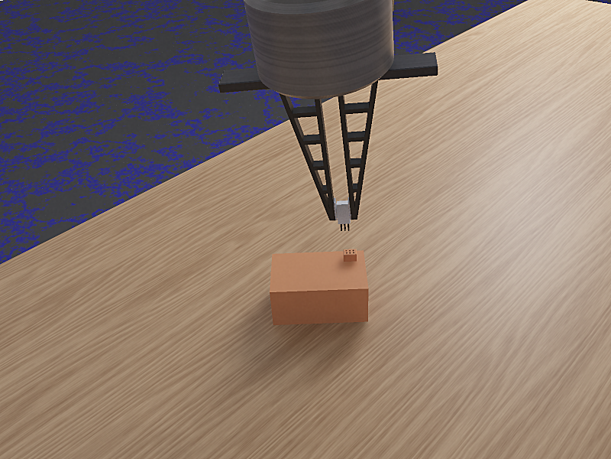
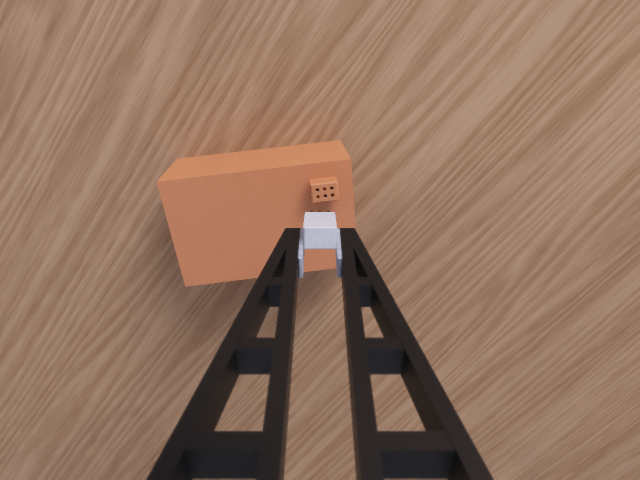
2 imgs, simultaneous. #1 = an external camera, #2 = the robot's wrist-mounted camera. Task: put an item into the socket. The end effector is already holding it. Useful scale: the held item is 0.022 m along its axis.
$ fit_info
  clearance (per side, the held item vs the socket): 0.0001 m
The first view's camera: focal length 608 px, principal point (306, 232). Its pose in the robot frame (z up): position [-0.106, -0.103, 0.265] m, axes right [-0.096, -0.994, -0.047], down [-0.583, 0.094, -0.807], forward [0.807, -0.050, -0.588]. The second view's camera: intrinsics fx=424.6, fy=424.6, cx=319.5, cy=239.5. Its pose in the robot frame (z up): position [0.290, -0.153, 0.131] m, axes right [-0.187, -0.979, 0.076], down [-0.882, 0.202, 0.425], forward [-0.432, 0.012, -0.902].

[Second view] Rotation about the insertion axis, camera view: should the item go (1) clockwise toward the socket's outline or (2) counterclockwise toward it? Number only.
2
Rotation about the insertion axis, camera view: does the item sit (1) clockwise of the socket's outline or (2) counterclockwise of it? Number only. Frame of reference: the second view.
1
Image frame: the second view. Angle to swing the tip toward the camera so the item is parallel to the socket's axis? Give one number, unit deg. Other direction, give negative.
8
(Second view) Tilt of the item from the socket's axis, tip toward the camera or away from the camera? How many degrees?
Away, 8°
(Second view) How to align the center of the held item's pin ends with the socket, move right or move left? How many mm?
Right, 3.3 mm
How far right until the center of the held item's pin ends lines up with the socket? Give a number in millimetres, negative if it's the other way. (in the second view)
3.3
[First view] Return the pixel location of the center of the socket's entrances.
(349, 251)
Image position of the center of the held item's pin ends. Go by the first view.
(345, 229)
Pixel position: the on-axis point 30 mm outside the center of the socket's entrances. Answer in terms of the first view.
(349, 217)
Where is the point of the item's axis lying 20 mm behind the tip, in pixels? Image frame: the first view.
(342, 204)
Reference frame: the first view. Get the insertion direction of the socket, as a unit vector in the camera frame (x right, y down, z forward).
[0.05, 0.81, 0.59]
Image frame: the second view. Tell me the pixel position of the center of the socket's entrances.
(324, 192)
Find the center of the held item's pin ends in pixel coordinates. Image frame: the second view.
(320, 216)
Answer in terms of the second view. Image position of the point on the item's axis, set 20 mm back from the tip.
(320, 236)
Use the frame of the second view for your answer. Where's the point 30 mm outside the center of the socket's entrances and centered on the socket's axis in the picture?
(334, 227)
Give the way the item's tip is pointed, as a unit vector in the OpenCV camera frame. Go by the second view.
[0.00, -0.32, 0.95]
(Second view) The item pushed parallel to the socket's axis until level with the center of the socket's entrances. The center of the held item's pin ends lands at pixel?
(315, 194)
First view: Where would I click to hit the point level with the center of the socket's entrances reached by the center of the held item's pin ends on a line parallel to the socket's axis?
(345, 252)
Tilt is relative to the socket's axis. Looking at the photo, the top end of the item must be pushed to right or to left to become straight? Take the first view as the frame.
right
